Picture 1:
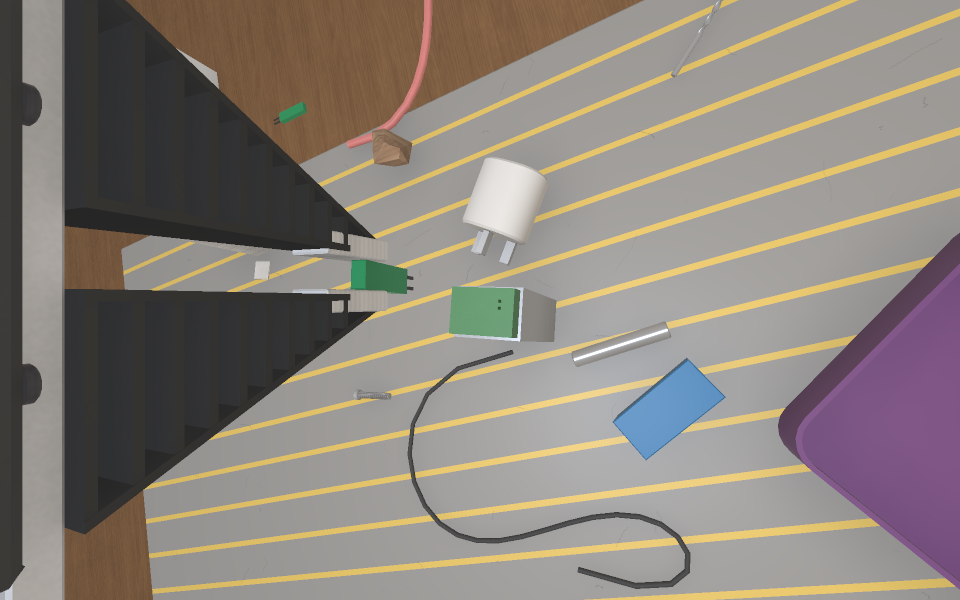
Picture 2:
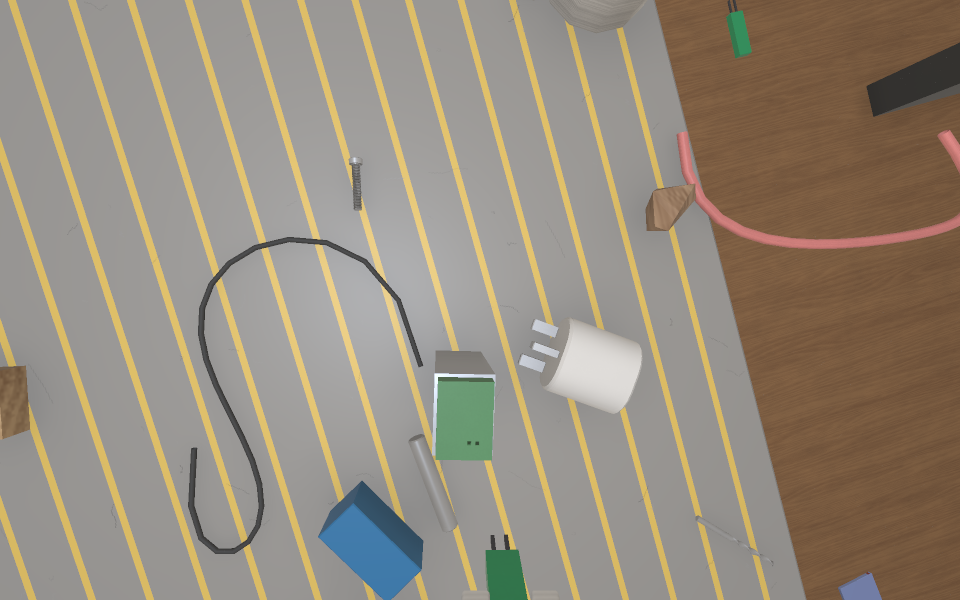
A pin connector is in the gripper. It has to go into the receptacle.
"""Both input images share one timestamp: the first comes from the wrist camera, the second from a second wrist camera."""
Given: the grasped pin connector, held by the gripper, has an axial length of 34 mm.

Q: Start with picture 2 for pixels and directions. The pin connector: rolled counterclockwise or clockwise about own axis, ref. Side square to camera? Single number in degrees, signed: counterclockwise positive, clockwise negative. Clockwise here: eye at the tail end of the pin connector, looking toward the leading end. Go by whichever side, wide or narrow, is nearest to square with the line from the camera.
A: -7

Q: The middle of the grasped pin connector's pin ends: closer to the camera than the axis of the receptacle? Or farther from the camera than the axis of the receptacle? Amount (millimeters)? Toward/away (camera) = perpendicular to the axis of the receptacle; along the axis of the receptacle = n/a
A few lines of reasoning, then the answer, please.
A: Picture 2: leading end at [499, 536], receptacle at [473, 443]
Picture 1: leading end at [412, 283], receptacle at [499, 304]
Let g be the gap along the axis, d the offset away from picture 2's camera, and s the offset to the right in picture 2
s ≈ 1.4 mm
In picture 2 it looks 24.1 mm out along the axis: 0.33 g + 0.95 d - 0.01 s = 24.1
In picture 1 it looks 30.5 mm out along the axis: 0.34 g - 0.85 d + 0.4 s = 30.5
Solving: g = 81.1 mm, d = -2.8 mm
=> 2.8 mm closer

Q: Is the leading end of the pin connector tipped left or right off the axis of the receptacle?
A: Right

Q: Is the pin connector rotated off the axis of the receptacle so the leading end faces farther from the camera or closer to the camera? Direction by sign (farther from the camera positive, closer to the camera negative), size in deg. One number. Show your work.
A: If it were straight, the pin connector would be seen about 29° from end-on
It's seen about 34° from end-on
Its tail end leans 34 - 29 = 5° farther from the camera, so its leading end points closer to the camera
=> -5
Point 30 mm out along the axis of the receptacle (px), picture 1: [476, 299]
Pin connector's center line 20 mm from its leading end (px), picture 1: [383, 278]
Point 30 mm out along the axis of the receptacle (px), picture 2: [479, 470]
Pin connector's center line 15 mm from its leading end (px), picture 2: [504, 577]
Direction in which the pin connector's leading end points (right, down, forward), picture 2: [-0.04, -0.12, 0.99]
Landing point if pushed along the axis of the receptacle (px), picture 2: [475, 437]
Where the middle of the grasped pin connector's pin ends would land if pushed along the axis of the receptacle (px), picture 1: [494, 303]
